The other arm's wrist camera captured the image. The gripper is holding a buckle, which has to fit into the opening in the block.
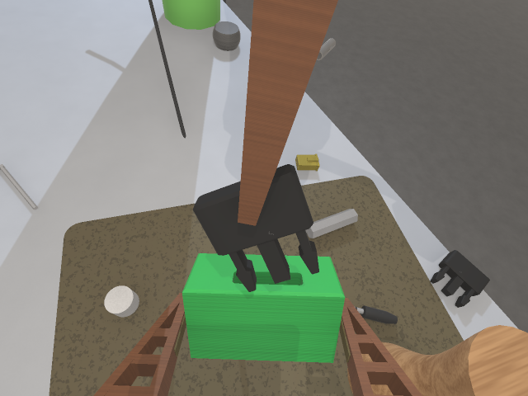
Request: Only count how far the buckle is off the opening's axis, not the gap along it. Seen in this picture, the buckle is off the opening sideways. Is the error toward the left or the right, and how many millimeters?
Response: Toward the right, 5.7 mm
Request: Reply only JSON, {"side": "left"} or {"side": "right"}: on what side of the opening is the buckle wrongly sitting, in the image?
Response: {"side": "right"}
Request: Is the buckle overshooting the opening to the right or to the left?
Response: right
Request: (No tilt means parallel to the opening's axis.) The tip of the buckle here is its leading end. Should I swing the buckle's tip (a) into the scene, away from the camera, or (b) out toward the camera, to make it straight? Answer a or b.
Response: b
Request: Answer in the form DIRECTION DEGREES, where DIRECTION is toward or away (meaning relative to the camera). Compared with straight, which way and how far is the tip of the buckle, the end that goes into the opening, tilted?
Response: away 3
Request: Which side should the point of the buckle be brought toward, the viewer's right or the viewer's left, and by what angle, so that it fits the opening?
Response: The viewer's left, 22°
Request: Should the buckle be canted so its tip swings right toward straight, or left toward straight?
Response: Left
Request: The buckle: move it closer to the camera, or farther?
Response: Farther
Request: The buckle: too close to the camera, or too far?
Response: Too close
